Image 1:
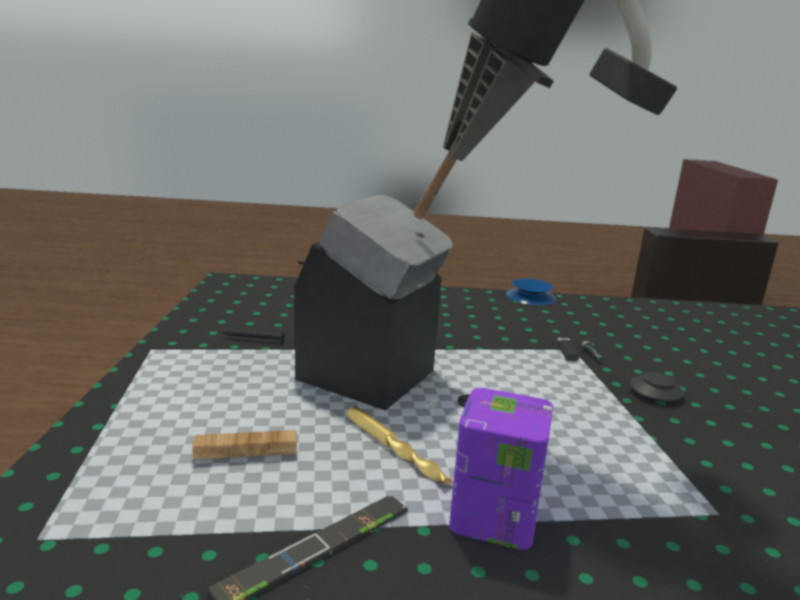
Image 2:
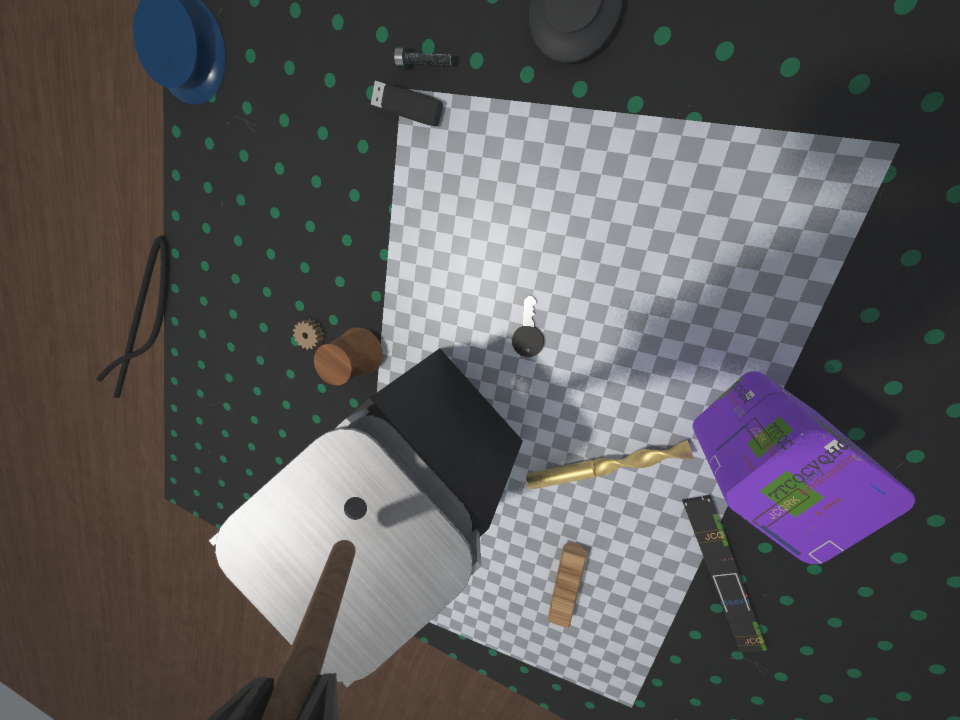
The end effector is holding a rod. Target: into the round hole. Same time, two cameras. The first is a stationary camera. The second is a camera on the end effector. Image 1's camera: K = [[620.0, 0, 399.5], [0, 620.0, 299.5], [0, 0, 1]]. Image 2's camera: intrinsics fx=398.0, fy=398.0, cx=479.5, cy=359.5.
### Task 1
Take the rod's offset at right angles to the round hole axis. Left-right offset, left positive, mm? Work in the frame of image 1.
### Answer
9 mm

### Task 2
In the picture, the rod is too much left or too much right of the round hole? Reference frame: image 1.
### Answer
Too much left

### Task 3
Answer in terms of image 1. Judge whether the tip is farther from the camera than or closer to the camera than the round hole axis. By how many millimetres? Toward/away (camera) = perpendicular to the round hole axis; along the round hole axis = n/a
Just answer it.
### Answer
Closer, 5 mm

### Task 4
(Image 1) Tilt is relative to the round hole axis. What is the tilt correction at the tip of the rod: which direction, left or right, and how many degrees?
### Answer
Right, 2°

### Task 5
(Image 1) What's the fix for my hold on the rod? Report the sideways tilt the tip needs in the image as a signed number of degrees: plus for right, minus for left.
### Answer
2°

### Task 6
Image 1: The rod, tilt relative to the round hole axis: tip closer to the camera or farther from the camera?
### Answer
Farther

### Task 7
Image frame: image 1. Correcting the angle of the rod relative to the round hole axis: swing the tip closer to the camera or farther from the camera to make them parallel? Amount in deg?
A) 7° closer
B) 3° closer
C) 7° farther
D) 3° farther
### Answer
A
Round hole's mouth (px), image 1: (419, 234)
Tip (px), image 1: (418, 215)
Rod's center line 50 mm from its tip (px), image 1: (444, 171)
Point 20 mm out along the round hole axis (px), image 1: (429, 216)
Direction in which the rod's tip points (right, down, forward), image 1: [-0.42, 0.68, 0.60]
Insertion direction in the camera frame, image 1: [-0.41, 0.76, 0.50]
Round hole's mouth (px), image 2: (355, 508)
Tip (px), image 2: (343, 551)
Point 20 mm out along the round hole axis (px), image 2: (341, 527)
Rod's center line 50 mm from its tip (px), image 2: (312, 640)
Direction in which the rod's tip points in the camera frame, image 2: [-0.16, -0.04, 0.99]
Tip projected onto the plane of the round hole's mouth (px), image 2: (355, 531)
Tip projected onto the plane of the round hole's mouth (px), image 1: (409, 232)

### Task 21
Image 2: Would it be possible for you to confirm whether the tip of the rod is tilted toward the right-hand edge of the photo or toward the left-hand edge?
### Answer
It is tilted toward the left-hand edge.

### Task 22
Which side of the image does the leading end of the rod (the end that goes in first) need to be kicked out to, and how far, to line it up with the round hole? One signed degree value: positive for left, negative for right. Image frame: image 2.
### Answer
-7°
